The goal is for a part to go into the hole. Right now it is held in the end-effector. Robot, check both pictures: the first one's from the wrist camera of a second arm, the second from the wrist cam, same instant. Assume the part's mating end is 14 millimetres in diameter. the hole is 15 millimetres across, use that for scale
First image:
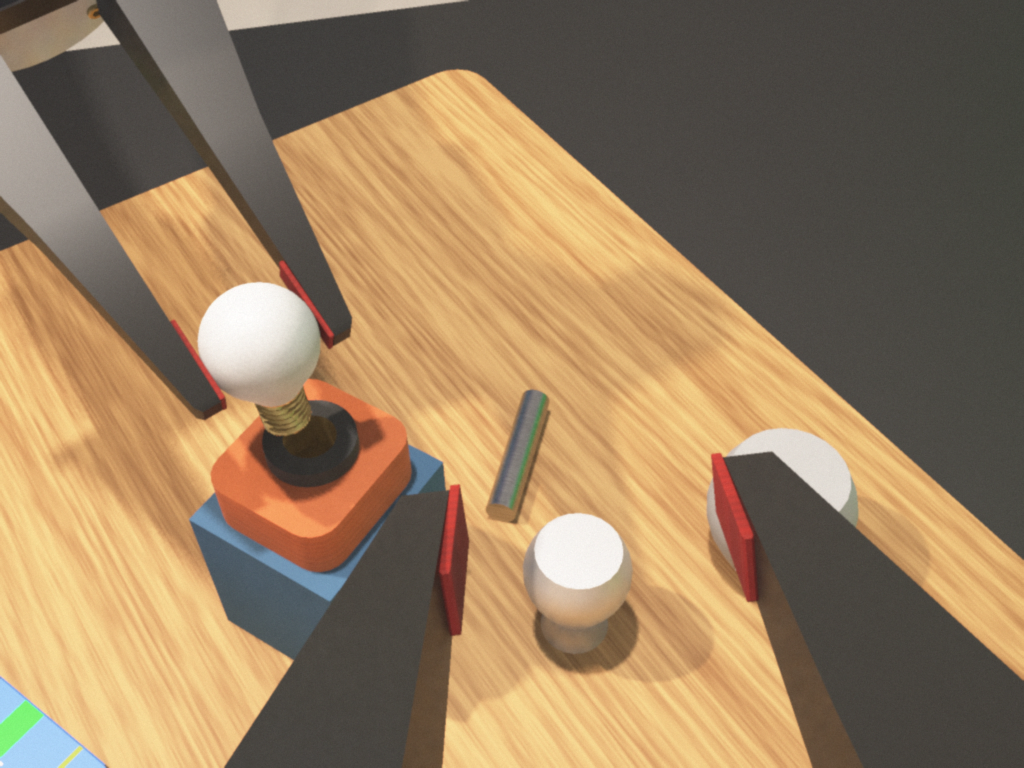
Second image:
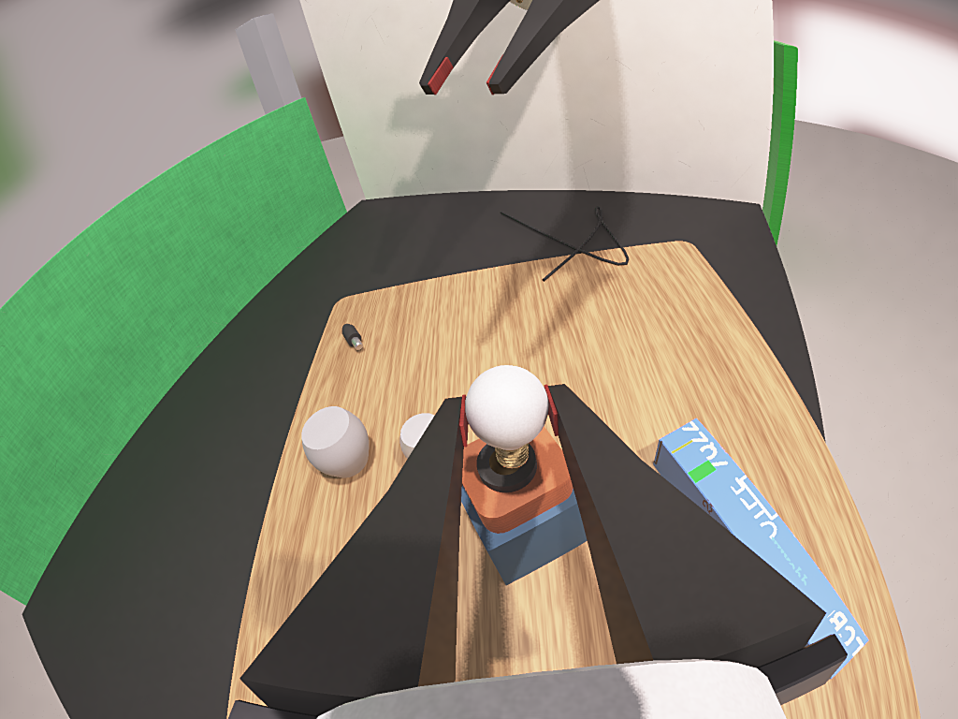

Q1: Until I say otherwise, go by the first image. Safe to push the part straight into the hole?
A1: Not yet. Tilt the part's top 4° right, pivoting on its lower end. Move the part 4.7 mm right and 1.9 mm closer to the camera. Then guide it straight in.
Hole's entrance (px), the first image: (309,436)
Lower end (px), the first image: (287,416)
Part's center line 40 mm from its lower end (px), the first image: (251,321)
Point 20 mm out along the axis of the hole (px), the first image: (299,390)
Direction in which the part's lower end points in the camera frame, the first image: [0.07, 0.61, 0.79]
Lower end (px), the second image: (512,455)
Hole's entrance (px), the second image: (505,460)
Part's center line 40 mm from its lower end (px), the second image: (505,391)
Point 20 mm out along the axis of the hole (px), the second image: (498,434)
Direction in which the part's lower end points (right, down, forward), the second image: [0.12, 0.72, 0.68]
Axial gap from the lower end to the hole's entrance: 8.3 mm
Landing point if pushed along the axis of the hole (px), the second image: (515,465)
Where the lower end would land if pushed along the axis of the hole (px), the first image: (291,435)
